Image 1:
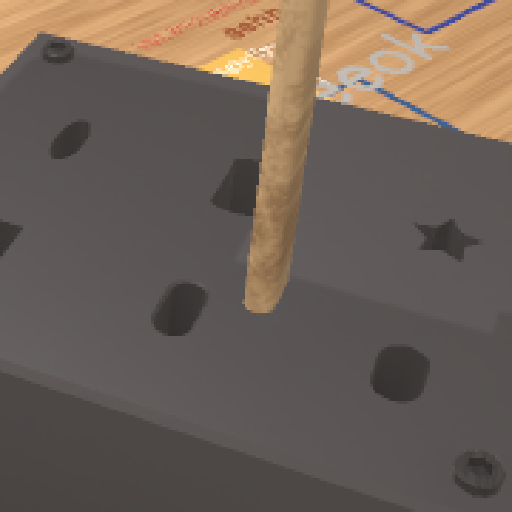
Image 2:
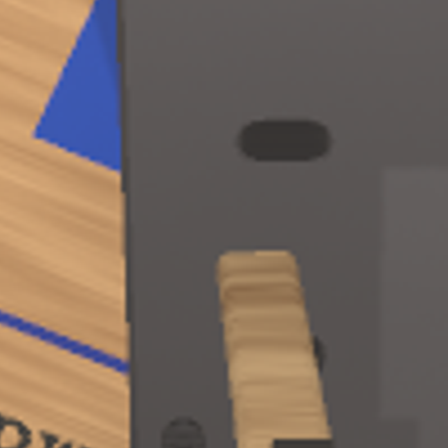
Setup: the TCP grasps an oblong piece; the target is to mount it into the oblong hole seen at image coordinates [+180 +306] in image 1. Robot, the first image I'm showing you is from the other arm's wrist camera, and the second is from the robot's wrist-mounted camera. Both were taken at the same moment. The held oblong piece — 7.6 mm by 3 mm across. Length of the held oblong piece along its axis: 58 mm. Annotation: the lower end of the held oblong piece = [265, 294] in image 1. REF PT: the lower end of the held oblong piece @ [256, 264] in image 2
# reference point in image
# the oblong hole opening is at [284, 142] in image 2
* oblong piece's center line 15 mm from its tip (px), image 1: [283, 164]
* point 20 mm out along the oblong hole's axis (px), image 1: [194, 151]
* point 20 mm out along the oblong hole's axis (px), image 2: [285, 231]
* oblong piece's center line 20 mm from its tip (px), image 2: [271, 361]
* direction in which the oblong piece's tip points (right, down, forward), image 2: [-0.08, -0.37, 0.92]
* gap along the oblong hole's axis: 7.4 mm
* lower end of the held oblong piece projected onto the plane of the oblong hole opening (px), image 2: [256, 230]
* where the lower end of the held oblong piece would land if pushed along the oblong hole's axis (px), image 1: [258, 349]
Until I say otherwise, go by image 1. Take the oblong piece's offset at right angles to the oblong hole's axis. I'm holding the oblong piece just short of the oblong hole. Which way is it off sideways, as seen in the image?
Right.
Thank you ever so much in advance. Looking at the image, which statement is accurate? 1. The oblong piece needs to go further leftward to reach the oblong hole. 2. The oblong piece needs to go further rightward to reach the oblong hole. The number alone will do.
1
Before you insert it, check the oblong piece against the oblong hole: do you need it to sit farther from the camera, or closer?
Farther
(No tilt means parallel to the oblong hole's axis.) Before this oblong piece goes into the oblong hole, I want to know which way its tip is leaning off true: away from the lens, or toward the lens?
Toward the lens
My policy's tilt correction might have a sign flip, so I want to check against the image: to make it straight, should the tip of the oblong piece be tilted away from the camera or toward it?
The tip should be tilted away from the camera.
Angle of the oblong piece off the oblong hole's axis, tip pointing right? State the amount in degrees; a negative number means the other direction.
0
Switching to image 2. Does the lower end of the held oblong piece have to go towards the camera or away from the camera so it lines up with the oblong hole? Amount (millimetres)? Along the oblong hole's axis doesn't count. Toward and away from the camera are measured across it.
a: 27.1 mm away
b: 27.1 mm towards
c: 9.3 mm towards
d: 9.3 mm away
c
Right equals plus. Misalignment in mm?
-2.7 mm
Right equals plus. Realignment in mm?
2.7 mm
